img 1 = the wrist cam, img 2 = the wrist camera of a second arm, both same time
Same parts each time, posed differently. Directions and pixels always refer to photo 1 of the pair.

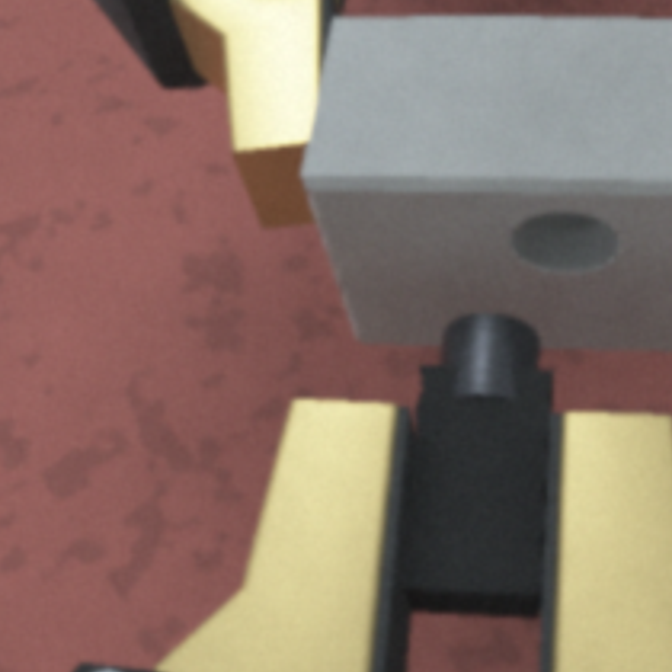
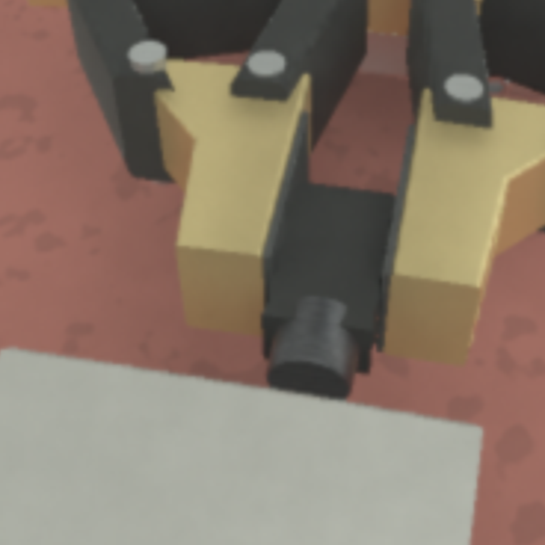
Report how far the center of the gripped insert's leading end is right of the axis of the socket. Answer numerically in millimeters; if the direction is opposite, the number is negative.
-6.5
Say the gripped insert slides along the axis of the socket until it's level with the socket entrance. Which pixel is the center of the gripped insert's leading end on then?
[497, 259]
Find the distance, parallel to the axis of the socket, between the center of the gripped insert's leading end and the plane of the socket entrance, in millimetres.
8.6 mm

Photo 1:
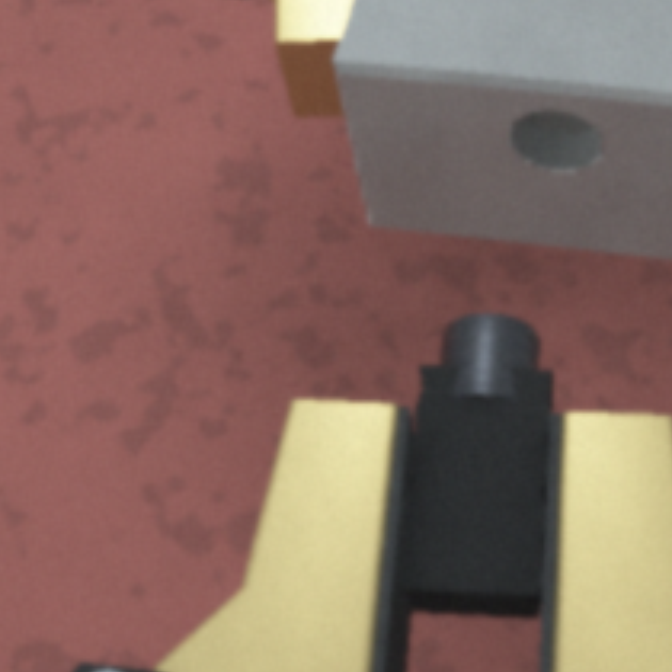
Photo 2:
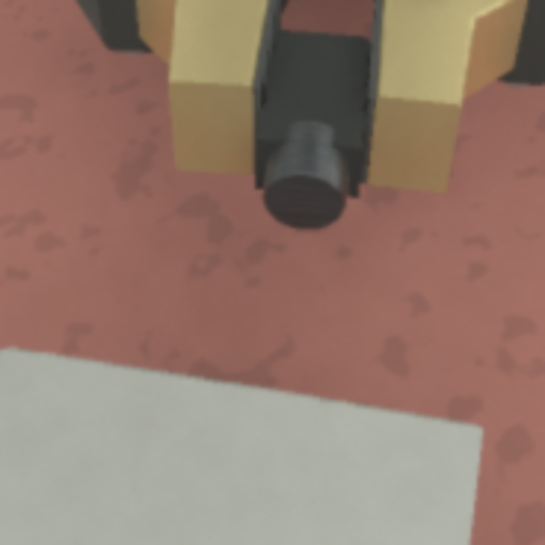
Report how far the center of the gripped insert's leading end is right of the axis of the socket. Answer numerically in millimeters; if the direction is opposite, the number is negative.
-3.2
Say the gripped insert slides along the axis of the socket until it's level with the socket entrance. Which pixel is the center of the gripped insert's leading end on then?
[531, 112]
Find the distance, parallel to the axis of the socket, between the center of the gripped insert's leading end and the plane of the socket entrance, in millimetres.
27.3 mm
